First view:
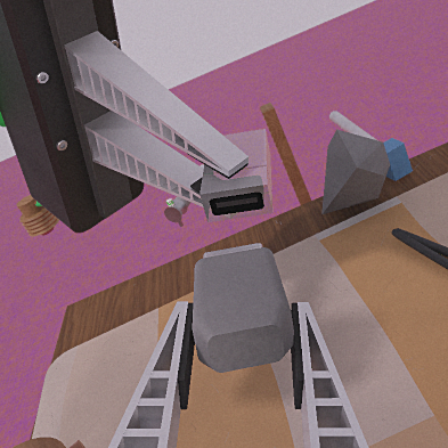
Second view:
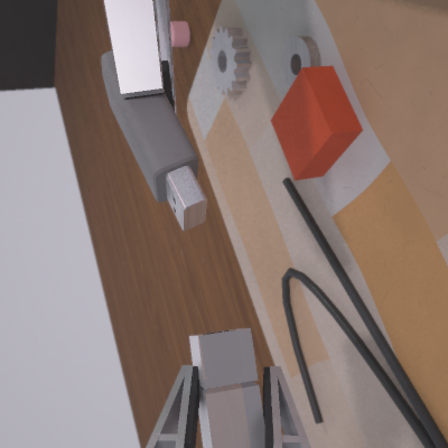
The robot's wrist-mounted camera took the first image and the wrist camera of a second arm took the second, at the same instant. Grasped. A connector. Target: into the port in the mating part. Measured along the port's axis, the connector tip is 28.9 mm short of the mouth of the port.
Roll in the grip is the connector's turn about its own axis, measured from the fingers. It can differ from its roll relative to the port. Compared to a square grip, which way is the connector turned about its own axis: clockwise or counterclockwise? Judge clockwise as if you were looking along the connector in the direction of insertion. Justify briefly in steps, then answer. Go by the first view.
Across its tip, its midline runs from (204, 263) to (263, 252)
Square in the fingers, that would run from (203, 258) to (263, 257)
So it's rolled about 9° counterclockwise
Final answer: Counterclockwise
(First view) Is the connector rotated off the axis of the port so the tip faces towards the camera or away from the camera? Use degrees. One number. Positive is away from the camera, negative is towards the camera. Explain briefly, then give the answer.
If it were straight, the connector would be seen about 41° from end-on
It's seen about 23° from end-on
Its rear end leans 41 - 23 = 18° towards the camera, so its tip points away from the camera
Final answer: +18
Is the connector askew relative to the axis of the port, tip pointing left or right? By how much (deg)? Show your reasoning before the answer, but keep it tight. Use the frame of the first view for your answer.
Tip at (234, 258)
30 mm back along its center line: (240, 307)
If it were straight, that would be at (230, 341)
The difference has a component of 9.0 px right
At about 4.22 px/mm, that's 9.0 / 4.22 = 2.1 mm
Its rear end leans asin(2.1 / 30) = 4° that way, so its tip points left
Final answer: Left, 4°
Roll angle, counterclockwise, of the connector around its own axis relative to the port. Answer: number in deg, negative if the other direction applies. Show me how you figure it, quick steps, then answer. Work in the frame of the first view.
Across its tip, its midline runs from (204, 263) to (263, 252)
Matched to the port, that would run from (204, 264) to (263, 251)
So it's rolled about 2° clockwise
Final answer: -2
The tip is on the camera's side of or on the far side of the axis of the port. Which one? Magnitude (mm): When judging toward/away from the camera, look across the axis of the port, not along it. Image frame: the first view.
Camera's side, 1.8 mm
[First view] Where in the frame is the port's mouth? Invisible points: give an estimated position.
(236, 203)
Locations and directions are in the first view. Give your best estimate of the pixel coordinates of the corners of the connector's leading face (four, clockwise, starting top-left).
(202, 252), (261, 242), (265, 263), (206, 273)
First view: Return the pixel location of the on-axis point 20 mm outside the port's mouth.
(234, 242)
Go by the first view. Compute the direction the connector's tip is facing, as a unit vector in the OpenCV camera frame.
[-0.11, -0.22, 0.97]
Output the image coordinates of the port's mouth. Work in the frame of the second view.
(217, 332)
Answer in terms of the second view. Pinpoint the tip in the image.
(194, 216)
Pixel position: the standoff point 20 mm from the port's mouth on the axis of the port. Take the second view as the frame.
(206, 250)
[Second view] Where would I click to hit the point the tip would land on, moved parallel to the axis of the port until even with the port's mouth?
(210, 333)
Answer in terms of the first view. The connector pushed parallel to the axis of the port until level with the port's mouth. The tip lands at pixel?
(237, 199)
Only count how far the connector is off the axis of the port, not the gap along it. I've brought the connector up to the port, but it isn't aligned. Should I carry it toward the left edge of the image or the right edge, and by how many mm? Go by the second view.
The right edge, 1.8 mm
